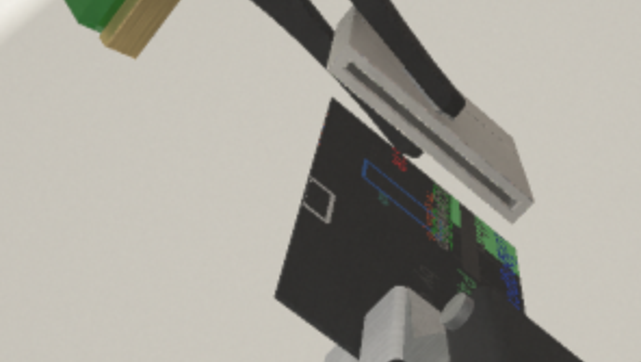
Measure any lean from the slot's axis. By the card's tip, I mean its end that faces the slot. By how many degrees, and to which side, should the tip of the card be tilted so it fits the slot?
2.4° to the left
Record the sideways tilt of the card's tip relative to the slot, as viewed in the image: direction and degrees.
Right, 2.4°
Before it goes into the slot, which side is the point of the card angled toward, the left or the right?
It's angled toward the right.
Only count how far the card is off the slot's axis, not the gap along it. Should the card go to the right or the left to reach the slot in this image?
The right
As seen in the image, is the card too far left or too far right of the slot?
Too far left
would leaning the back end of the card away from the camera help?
no
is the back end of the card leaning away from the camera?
yes
